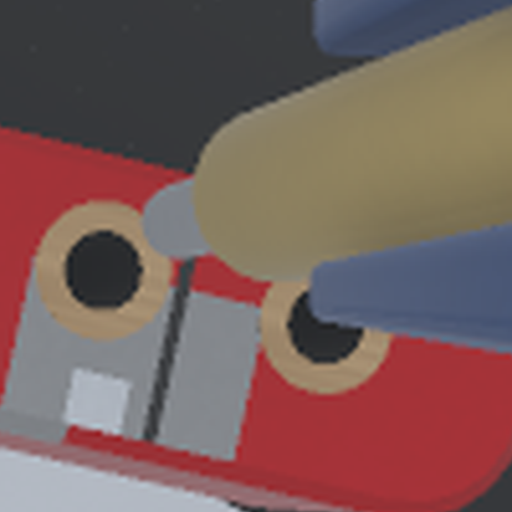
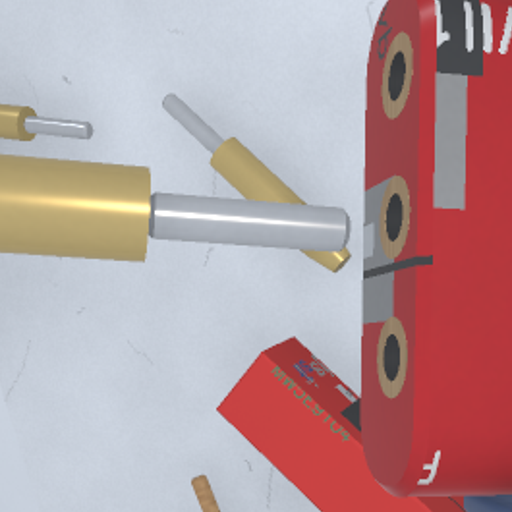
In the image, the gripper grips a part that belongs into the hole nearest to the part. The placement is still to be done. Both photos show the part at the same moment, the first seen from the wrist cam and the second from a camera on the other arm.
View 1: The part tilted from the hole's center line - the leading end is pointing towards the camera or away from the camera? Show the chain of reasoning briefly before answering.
Leading end at [175, 222]
30 mm back along its center line: [369, 169]
If it were straight, that would be at [396, 155]
The difference has a component of 29.4 px towards the camera
At about 23.3 px/mm, that's 29.4 / 23.3 = 1.3 mm
Its back end leans asin(1.3 / 30) = 2° that way, so its leading end points away from the camera
Answer: Away
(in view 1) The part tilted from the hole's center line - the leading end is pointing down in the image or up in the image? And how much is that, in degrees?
1° up
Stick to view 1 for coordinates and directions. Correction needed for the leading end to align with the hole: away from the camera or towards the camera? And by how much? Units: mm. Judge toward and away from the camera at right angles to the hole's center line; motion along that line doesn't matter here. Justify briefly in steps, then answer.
View 1: leading end at [175, 222], hole at [103, 270]
View 2: leading end at [346, 230], hole at [394, 217]
Let g be the gap along the axis, d the offset away from view 1's camera, and s the offset downward in view 1
s ≈ -1.4 mm
In view 1 it looks 4.4 mm out along the axis: 0.28 g + 0.96 d + 0.02 s = 4.4
In view 2 it looks 4.2 mm out along the axis: 0.93 g - 0.22 d + 0.28 s = 4.2
Solving: g = 5.6 mm, d = 3.0 mm
Answer: 3.0 mm towards
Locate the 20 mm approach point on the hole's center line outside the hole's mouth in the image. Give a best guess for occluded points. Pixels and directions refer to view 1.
[217, 240]
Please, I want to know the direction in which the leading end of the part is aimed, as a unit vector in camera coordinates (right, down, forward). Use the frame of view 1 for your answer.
[-0.08, -0.03, 1.00]
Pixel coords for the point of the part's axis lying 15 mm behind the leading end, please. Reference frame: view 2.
[181, 217]
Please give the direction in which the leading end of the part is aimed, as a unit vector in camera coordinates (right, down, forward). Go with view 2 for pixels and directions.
[0.98, 0.04, 0.19]
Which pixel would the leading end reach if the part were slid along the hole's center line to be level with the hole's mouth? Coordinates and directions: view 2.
[404, 233]
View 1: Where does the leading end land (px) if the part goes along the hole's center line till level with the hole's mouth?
[144, 232]
